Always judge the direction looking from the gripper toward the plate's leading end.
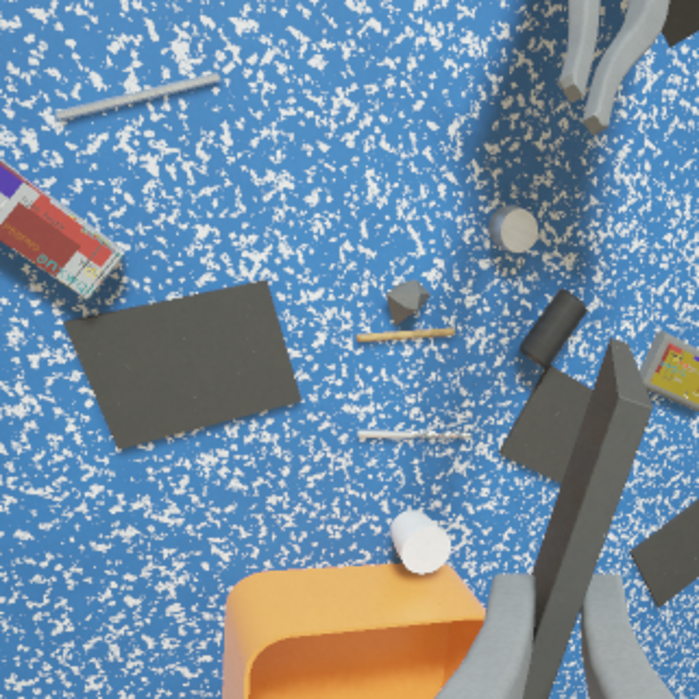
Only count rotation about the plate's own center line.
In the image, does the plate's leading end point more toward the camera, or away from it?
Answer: Away
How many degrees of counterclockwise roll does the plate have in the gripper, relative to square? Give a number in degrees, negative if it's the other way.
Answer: -18
